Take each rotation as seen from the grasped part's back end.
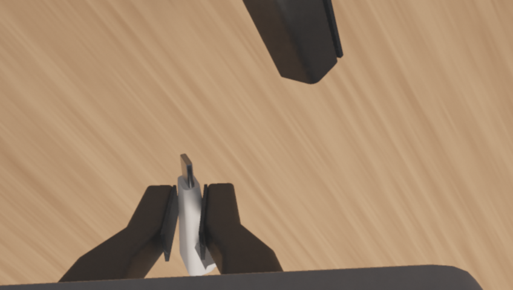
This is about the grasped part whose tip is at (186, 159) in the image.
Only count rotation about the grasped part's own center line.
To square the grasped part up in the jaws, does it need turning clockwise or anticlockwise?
Anticlockwise
